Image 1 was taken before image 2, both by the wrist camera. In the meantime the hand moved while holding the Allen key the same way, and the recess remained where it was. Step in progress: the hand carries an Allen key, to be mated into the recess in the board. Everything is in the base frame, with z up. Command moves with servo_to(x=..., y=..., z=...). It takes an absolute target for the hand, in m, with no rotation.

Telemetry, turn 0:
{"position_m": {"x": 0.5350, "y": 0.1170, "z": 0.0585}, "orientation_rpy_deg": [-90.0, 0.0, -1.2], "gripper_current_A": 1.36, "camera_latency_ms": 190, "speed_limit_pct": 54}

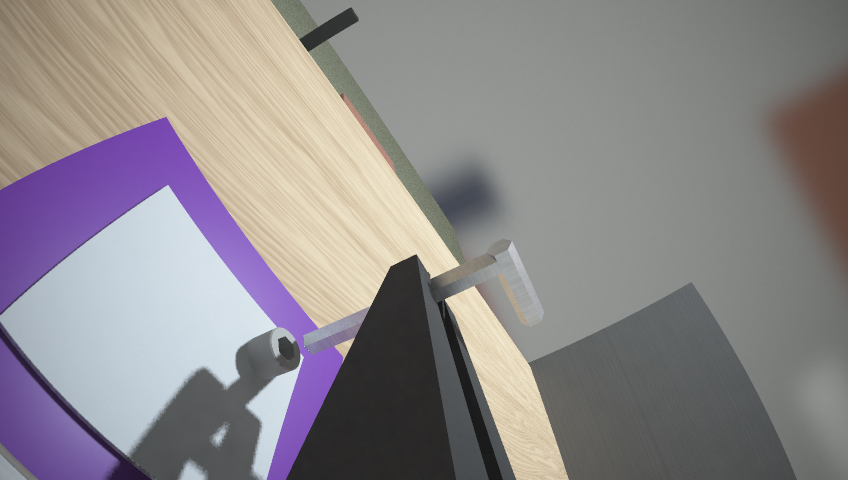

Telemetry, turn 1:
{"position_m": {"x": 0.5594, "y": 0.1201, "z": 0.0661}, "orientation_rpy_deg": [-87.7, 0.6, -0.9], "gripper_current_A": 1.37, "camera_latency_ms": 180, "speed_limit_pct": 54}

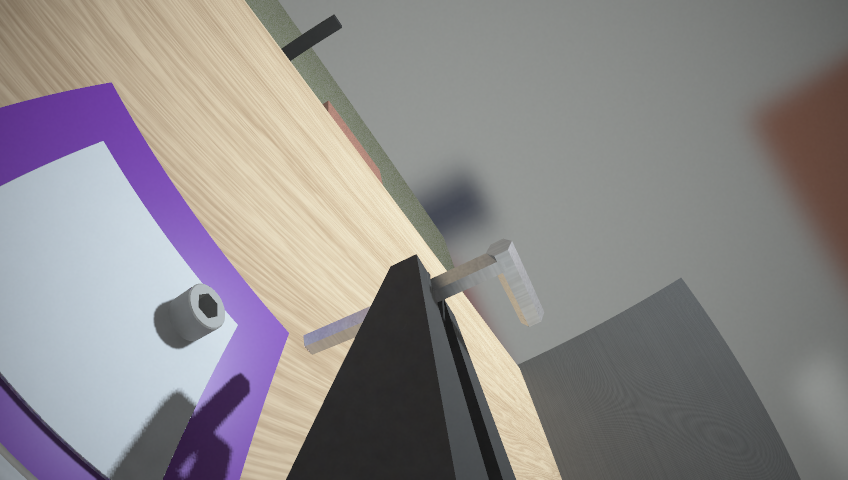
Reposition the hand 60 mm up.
servo_to(x=0.5594, y=0.1201, z=0.1261)

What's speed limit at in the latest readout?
54%
